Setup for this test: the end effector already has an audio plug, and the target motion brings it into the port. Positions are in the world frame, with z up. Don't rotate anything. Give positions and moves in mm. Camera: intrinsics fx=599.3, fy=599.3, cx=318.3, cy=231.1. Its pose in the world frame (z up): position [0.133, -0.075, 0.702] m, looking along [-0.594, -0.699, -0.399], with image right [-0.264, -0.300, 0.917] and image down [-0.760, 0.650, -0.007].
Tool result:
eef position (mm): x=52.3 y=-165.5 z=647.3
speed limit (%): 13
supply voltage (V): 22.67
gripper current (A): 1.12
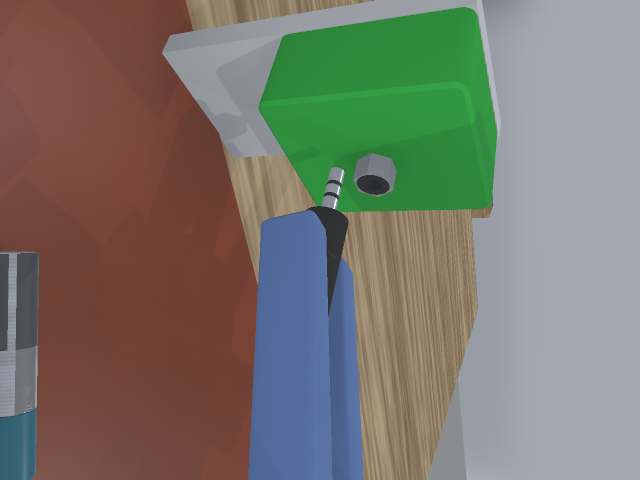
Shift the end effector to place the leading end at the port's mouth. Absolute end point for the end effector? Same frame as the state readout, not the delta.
x=43.7 y=-170.8 z=652.9
